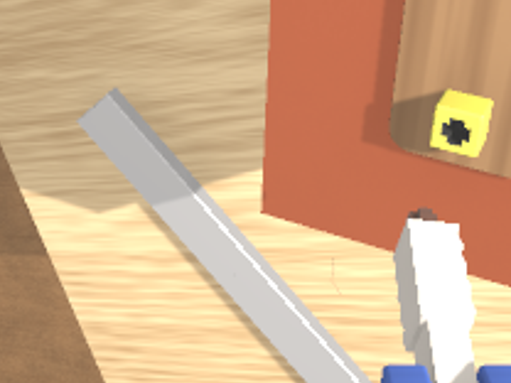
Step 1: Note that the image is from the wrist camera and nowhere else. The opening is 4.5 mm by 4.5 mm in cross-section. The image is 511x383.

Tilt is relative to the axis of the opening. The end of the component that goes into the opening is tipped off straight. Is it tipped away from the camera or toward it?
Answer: toward

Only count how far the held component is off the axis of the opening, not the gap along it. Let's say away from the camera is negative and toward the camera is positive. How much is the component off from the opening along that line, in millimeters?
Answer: -7 mm

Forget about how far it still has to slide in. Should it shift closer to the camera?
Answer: Yes

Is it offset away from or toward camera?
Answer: Away

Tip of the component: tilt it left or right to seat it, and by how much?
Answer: Right by 26.3°

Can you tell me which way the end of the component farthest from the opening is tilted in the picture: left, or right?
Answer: Right
